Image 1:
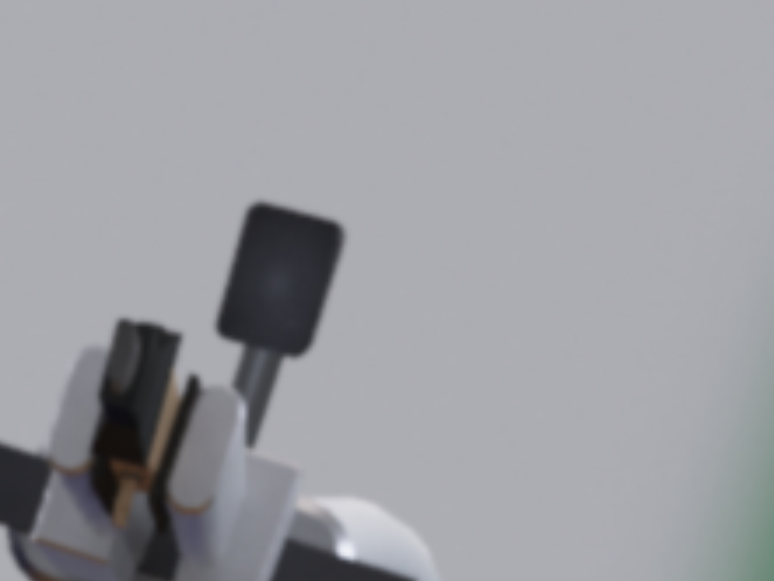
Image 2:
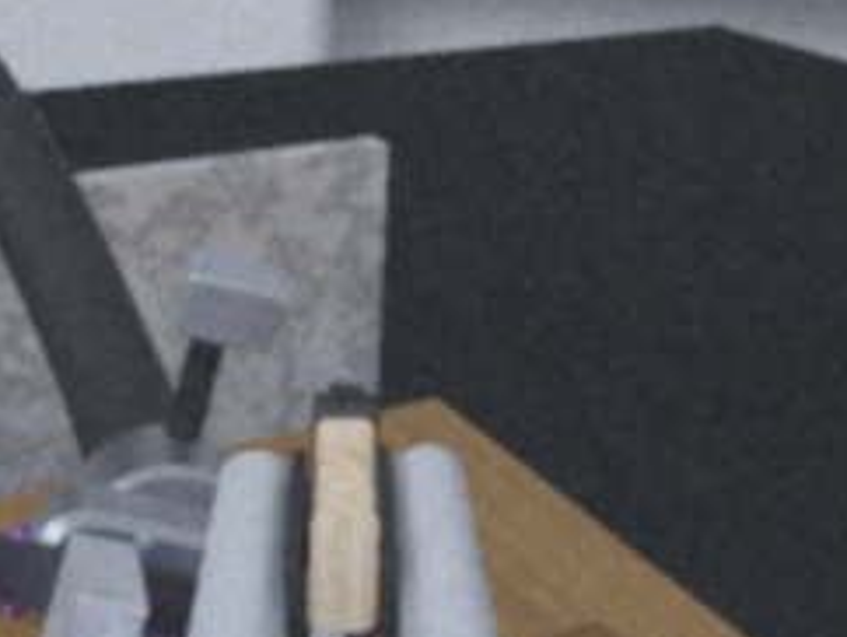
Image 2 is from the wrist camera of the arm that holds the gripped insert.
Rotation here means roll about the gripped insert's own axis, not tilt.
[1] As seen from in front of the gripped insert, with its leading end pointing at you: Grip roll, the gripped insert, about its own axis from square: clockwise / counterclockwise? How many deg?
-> counterclockwise, 4 degrees
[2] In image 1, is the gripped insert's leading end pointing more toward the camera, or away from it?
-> toward
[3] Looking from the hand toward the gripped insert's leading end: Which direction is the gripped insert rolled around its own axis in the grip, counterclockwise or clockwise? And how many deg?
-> clockwise, 4 degrees
